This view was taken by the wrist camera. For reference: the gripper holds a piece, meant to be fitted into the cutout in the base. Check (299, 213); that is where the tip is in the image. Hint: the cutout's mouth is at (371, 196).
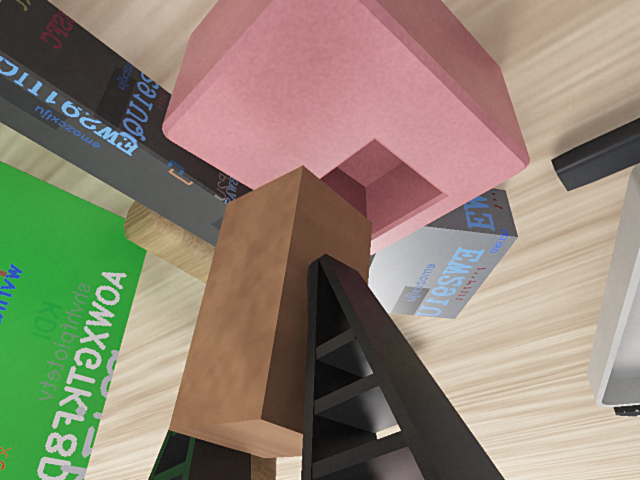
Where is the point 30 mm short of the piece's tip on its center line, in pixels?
(271, 386)

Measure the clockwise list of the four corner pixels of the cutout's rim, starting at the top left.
(299, 196), (375, 141), (443, 195), (368, 239)

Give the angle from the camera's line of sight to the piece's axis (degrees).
55 degrees

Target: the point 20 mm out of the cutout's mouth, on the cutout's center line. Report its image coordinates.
(375, 281)

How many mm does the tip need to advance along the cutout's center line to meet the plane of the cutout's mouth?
12 mm

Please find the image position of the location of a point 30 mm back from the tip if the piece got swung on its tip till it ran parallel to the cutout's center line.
(290, 382)

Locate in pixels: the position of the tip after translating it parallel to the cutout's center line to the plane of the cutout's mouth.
(302, 164)

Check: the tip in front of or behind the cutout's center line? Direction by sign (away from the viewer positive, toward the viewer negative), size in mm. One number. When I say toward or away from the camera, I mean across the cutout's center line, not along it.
-9

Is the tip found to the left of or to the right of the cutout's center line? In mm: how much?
left, 13 mm

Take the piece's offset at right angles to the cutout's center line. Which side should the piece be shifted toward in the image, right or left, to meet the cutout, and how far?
Right, 13 mm

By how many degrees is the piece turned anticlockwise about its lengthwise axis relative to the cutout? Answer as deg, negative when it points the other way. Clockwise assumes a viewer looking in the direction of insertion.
-6

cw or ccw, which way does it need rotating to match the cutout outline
ccw

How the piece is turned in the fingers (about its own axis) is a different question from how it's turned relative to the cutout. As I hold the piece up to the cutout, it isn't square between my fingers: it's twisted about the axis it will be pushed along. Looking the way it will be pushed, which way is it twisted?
Clockwise

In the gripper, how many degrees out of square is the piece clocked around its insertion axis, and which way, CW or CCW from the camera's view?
6° CW

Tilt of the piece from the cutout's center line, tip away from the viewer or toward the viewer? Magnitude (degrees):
toward, 4 degrees

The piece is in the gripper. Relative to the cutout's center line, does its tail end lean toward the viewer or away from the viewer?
away

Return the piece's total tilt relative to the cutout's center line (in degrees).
7 degrees
